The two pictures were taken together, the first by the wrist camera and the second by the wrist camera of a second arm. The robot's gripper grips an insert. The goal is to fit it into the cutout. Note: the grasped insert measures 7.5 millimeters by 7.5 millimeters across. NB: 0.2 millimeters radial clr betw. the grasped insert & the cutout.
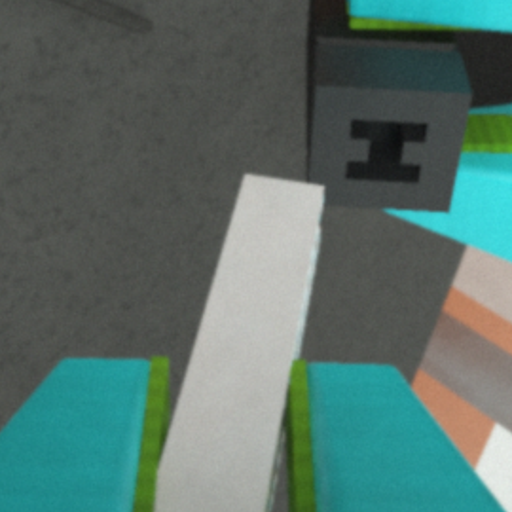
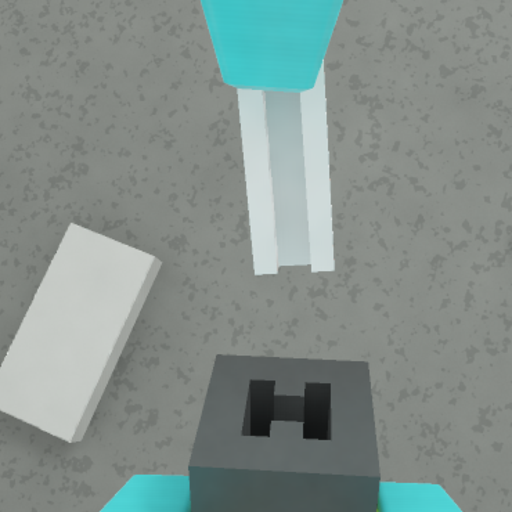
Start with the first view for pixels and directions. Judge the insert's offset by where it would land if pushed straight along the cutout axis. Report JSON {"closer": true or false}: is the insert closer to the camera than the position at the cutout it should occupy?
{"closer": true}
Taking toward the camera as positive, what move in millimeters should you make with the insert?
-1.3 mm
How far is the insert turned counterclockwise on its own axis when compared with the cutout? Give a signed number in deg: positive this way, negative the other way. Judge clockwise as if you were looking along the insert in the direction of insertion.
0
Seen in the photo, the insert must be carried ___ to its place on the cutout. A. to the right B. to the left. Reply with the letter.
A
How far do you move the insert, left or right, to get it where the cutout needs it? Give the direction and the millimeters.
10.5 mm right
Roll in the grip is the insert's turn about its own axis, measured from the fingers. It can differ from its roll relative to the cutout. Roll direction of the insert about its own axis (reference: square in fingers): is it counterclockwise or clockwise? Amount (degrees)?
1° counterclockwise
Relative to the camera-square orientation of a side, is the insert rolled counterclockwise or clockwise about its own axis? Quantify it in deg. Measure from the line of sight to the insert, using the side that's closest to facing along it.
7° counterclockwise
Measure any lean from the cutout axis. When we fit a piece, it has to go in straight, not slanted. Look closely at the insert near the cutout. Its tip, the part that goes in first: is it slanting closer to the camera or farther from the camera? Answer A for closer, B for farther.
A
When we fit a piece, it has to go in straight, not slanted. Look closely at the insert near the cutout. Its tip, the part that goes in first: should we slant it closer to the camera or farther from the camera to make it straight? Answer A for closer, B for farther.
B
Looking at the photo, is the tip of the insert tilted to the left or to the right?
To the right.
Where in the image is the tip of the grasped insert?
[282, 208]
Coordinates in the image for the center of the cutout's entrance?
[385, 152]
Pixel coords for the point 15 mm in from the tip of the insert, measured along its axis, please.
[252, 340]
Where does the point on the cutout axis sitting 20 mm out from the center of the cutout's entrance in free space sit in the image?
[404, 294]
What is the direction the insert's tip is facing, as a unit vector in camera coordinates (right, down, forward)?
[0.20, -0.58, 0.79]
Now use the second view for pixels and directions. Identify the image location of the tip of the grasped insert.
[295, 259]
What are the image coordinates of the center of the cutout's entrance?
[288, 408]
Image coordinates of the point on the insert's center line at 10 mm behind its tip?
[288, 159]
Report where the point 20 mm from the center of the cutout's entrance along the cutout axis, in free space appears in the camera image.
[293, 204]
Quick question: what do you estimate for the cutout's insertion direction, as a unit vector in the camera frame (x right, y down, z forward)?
[-0.01, 0.89, 0.46]
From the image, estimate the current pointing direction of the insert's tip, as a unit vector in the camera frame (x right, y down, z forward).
[0.08, 0.94, 0.32]
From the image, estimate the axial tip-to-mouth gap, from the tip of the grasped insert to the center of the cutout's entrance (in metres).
0.0099
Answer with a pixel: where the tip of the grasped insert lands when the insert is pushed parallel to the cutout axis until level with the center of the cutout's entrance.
[293, 342]
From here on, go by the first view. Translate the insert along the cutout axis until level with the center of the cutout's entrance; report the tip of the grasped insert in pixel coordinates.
[284, 146]
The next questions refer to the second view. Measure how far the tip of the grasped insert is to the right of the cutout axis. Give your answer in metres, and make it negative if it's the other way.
0.0003
